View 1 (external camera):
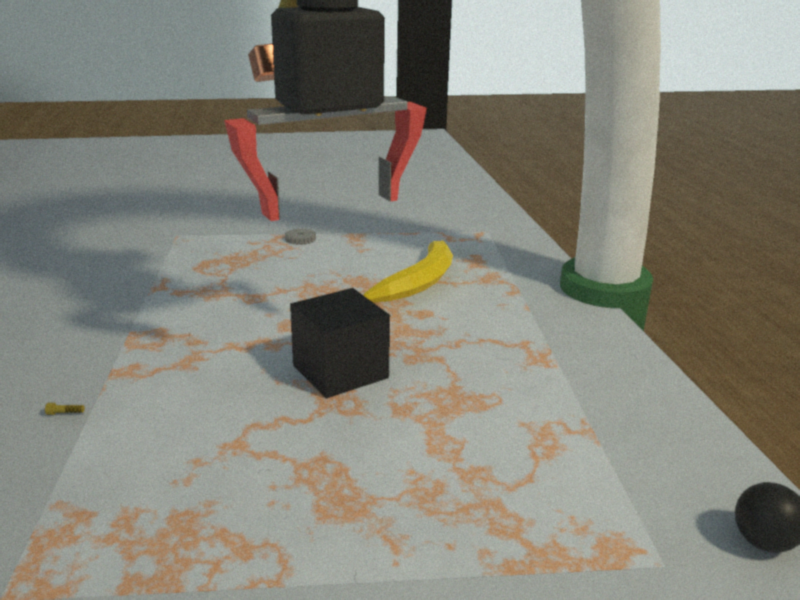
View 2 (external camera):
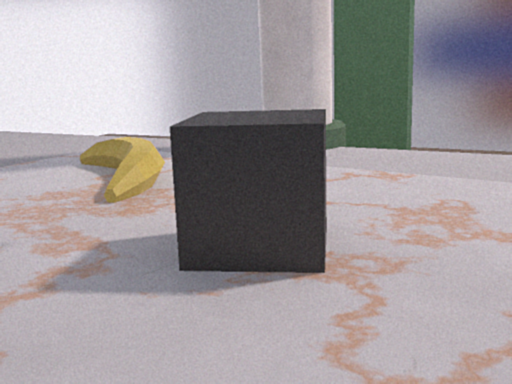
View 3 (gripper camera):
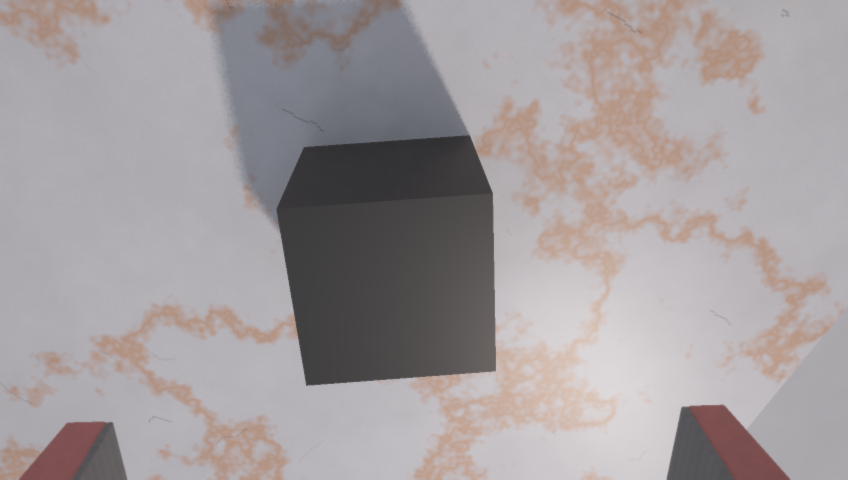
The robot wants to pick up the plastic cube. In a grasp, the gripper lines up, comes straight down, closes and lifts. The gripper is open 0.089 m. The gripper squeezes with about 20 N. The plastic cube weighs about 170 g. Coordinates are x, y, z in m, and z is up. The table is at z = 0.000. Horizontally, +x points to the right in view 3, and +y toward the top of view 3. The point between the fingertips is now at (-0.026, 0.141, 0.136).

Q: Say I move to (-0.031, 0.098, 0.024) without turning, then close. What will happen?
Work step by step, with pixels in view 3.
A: Open fingertips: (256, 323) and (512, 317)
Their height above the table: 0.024 m
Way in: clear.
The fingers overlap it by 0.033 m from their tips.
Width at the pads: 0.057 m
Once gripped, the pads press on it head-on.
Weight: about 170 g
Center of mass: (393, 251), 0.027 m horizontally from the middle of where it's gripped
The pads can hold that.
Answer: It's held firmly, and lifts cleanly.

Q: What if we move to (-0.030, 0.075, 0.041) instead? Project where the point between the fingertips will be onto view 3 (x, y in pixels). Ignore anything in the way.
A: (389, 402)

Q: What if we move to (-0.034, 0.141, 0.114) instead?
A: (358, 376)

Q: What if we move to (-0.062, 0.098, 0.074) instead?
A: (272, 415)
